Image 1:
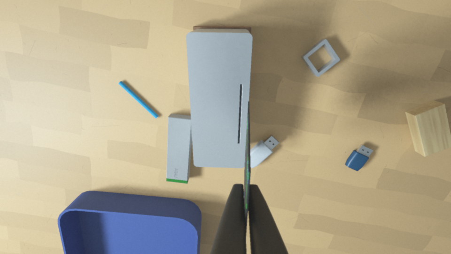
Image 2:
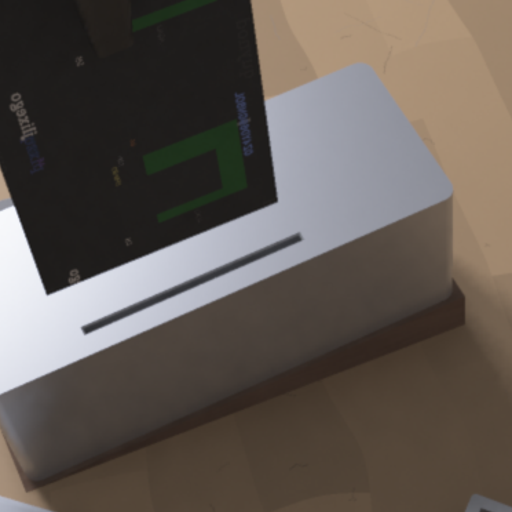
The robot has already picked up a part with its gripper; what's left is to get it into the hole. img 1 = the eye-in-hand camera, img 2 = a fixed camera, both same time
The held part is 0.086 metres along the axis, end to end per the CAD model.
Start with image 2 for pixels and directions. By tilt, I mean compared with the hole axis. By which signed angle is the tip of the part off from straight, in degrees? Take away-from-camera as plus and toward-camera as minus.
-3.1°
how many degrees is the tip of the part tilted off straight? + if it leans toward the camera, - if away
+3.1°
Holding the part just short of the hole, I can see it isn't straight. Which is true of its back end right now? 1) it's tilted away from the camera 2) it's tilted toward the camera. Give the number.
1
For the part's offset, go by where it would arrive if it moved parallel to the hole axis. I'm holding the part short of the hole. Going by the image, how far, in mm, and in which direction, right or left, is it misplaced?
4 mm, left
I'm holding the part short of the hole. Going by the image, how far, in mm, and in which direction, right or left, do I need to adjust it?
4 mm, right
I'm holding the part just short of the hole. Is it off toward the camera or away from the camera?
It's off toward the camera.
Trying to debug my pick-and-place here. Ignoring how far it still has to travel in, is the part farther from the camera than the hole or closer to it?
Closer
